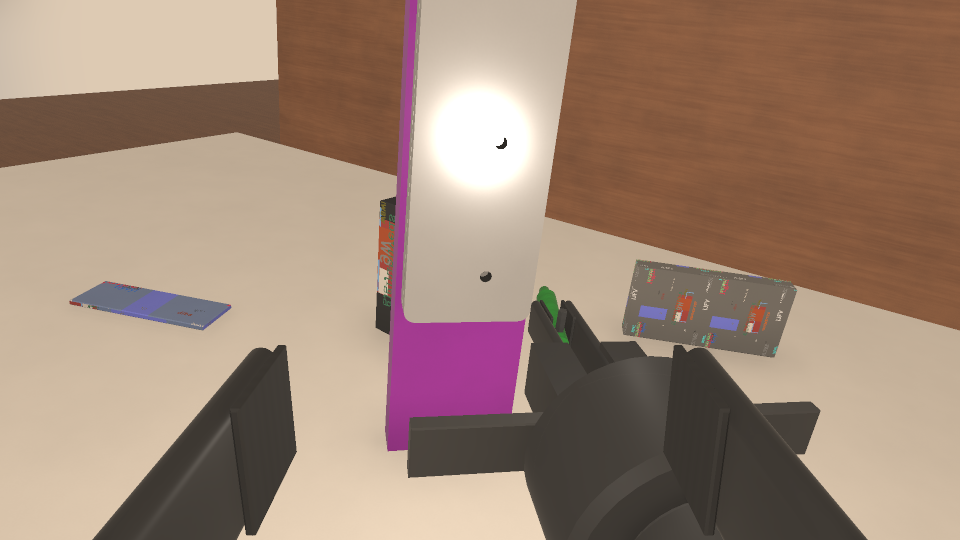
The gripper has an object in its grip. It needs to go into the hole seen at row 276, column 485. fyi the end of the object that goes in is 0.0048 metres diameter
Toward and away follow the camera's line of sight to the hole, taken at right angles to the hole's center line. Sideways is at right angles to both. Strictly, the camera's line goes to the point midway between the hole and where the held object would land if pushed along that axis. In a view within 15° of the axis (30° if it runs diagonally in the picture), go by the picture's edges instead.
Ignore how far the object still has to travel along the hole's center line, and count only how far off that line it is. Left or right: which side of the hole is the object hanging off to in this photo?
right
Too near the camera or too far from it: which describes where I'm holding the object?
Too far from it.
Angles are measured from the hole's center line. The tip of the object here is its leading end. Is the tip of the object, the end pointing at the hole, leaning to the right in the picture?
Yes
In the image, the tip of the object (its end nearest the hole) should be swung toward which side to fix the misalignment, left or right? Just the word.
left
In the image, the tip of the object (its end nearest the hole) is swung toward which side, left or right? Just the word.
right
